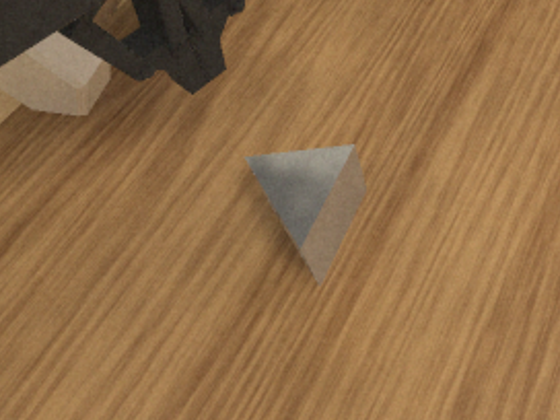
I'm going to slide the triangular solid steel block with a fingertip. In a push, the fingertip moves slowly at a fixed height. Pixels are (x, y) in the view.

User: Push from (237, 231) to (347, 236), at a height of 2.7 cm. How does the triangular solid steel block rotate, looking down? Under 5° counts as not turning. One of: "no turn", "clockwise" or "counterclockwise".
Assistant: counterclockwise
